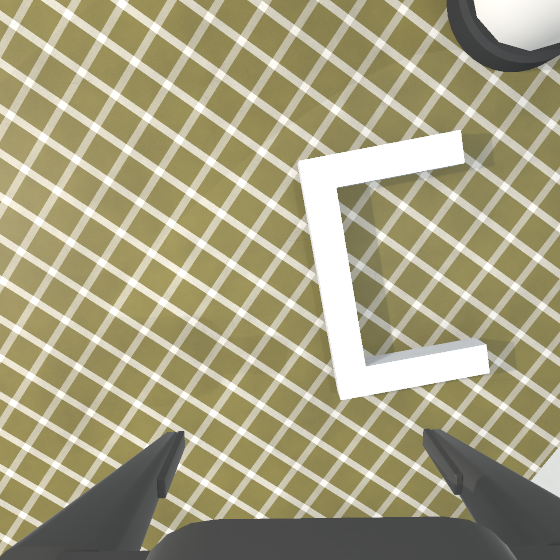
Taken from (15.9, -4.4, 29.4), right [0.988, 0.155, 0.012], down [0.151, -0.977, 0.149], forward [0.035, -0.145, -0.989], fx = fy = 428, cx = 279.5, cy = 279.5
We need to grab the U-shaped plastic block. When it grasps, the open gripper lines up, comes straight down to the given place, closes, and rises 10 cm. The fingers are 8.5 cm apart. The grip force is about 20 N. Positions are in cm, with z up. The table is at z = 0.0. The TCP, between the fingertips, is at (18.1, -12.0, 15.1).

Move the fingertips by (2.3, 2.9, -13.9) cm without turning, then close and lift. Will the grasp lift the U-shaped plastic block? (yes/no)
yes
